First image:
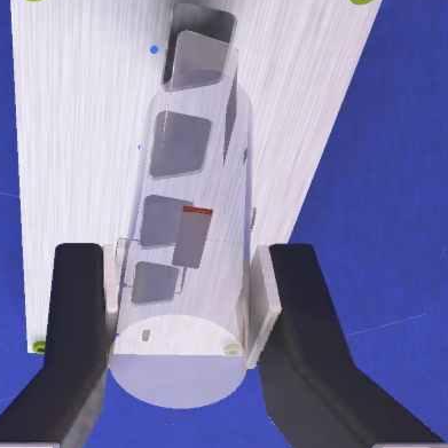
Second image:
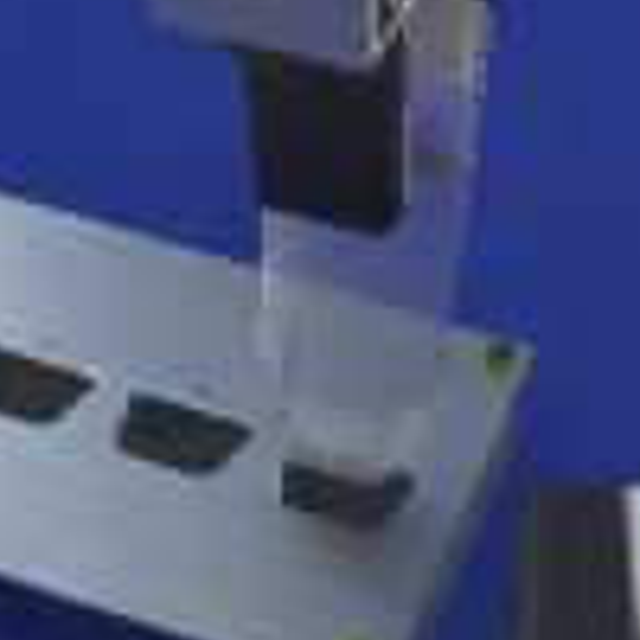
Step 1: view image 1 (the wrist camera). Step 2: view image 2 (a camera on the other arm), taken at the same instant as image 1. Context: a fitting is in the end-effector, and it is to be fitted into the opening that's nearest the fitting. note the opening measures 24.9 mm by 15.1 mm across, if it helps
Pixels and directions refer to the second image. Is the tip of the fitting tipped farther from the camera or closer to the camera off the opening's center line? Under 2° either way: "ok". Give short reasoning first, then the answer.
If it were straight, the fitting would be seen about 41° from end-on
It's seen about 50° from end-on
Its rear end leans 50 - 41 = 9° farther from the camera, so its tip points closer to the camera
Final answer: closer
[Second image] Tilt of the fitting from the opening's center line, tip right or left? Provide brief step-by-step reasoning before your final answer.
Tip at (341, 448)
30 mm back along its center line: (355, 309)
If it were straight, that would be at (344, 327)
The difference has a component of 10.2 px right
At about 6.15 px/mm, that's 10.2 / 6.15 = 1.7 mm
Its rear end leans asin(1.7 / 30) = 3° that way, so its tip points left
Final answer: left
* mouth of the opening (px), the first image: (198, 49)
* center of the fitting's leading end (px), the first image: (202, 74)
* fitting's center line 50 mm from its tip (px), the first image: (188, 227)
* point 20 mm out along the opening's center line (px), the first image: (207, 101)
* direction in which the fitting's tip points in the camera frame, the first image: [0.17, -0.79, 0.59]
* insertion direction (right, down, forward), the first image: [0.01, -0.80, 0.60]
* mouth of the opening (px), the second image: (341, 484)
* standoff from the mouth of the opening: 9.9 mm
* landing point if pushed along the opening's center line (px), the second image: (340, 484)
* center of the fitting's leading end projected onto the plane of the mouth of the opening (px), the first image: (198, 50)
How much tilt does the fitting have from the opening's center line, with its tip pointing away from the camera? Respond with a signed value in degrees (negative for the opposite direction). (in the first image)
3
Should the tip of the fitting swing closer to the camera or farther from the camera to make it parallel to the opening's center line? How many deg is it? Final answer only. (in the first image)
closer, 3°
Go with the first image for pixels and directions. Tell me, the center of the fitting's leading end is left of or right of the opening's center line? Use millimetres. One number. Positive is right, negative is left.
0.0
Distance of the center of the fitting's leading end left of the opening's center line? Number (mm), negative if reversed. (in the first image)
0.0
